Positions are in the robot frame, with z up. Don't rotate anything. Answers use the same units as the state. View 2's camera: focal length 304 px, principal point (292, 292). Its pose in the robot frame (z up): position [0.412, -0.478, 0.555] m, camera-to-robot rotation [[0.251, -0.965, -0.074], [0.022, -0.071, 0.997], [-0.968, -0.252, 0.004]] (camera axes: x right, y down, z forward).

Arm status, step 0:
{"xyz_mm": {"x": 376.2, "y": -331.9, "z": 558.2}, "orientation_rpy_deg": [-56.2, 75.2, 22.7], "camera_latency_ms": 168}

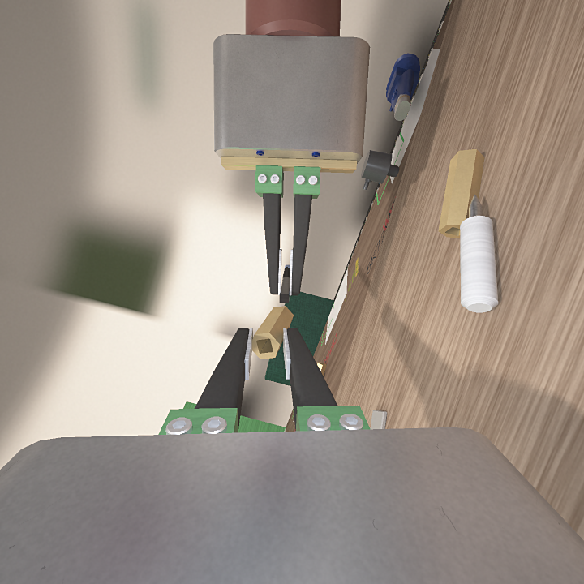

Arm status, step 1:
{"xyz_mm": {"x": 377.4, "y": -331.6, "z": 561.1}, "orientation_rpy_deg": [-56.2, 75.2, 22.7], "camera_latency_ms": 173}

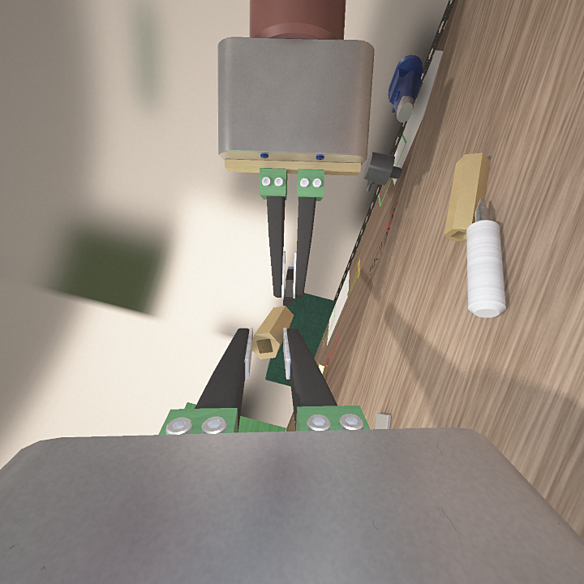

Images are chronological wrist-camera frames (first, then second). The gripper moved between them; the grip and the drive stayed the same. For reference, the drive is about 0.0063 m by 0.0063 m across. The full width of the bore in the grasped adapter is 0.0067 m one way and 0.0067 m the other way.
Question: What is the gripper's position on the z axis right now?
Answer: 561.1 mm
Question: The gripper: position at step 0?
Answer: {"x": 376.2, "y": -331.9, "z": 558.2}
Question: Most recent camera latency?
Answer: 173 ms
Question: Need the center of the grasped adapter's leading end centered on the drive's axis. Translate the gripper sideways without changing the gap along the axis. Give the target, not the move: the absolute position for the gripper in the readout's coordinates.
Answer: {"x": 378.0, "y": -331.6, "z": 558.6}
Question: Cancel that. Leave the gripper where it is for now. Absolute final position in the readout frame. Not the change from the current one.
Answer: {"x": 377.4, "y": -331.6, "z": 561.1}
